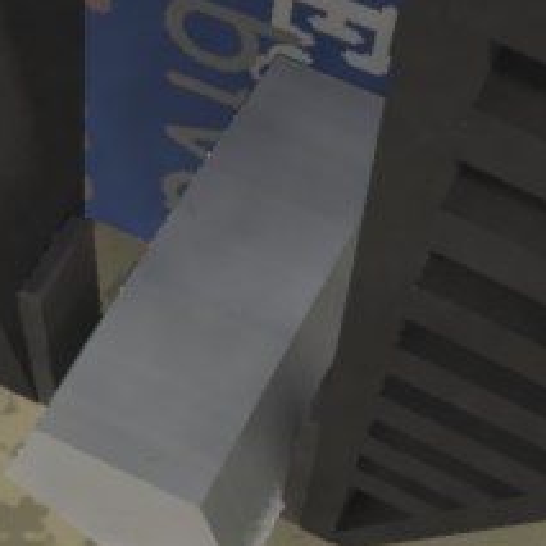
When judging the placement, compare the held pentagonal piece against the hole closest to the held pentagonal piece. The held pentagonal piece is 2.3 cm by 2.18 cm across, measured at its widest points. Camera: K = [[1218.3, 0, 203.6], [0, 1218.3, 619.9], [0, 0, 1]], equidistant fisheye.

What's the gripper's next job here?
It's lined up and straight, so push it straight in.

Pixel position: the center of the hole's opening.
(335, 146)

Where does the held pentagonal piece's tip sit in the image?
(334, 147)

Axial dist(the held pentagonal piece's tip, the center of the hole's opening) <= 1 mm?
Yes

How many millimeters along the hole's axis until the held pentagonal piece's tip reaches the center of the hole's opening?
0 mm

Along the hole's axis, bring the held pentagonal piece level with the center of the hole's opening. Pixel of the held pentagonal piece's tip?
(335, 146)

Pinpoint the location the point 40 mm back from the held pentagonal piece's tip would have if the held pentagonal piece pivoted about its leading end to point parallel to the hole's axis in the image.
(141, 475)
